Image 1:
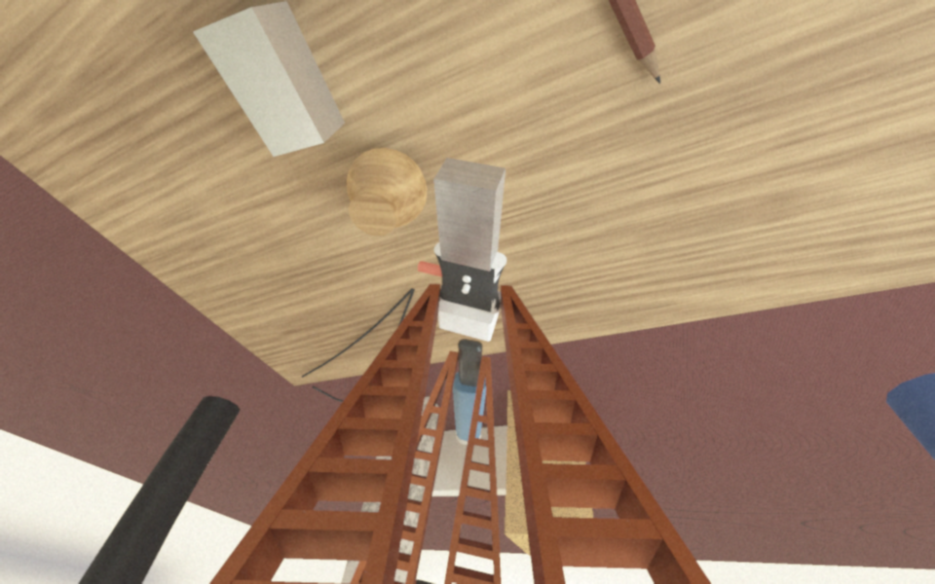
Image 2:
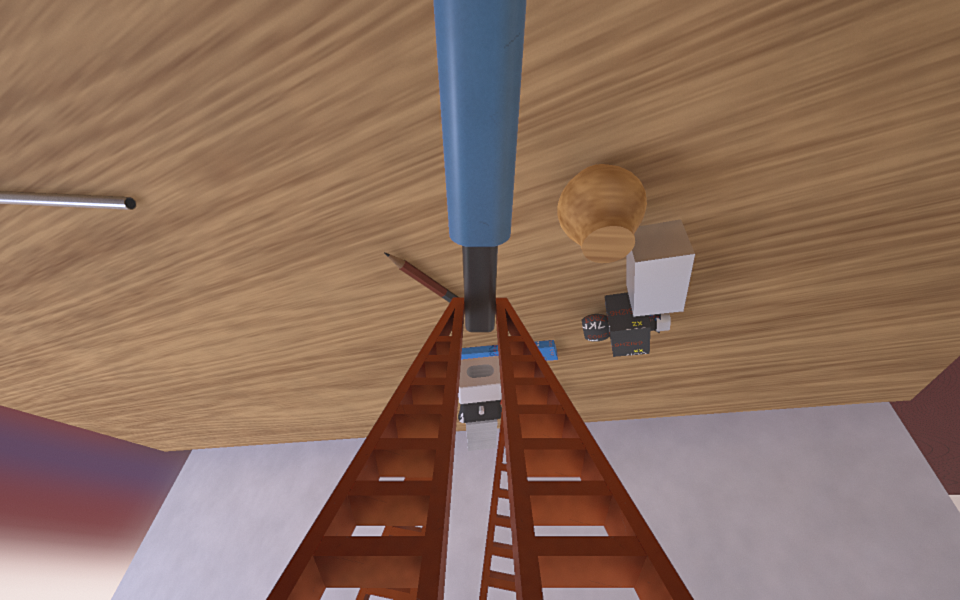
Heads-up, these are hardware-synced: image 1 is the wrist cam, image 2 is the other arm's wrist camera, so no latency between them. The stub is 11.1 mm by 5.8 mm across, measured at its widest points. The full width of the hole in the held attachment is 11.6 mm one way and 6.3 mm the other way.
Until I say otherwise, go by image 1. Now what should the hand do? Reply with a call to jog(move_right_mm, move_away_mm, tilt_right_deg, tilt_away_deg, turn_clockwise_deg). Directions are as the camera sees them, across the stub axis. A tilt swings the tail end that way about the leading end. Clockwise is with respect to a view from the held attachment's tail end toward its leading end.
jog(0.5, 2.3, 0, 0, -7)
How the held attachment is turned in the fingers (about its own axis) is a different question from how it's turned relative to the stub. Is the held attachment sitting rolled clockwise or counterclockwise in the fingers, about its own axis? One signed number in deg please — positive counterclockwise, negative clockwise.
-16
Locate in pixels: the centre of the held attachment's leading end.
(469, 319)
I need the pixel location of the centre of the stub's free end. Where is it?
(470, 343)
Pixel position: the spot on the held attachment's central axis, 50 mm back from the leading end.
(470, 217)
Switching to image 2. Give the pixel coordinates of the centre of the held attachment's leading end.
(480, 371)
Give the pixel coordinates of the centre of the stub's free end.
(480, 329)
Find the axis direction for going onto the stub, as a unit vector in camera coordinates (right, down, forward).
[0.00, -0.73, -0.68]
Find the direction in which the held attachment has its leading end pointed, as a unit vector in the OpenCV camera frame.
[-0.01, -0.73, -0.68]
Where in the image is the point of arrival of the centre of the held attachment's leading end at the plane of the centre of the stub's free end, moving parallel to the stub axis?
(480, 333)
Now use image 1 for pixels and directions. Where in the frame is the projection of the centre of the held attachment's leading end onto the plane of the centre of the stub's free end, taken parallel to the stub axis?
(469, 348)
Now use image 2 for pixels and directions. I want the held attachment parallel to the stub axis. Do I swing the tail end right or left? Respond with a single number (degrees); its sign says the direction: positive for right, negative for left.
0
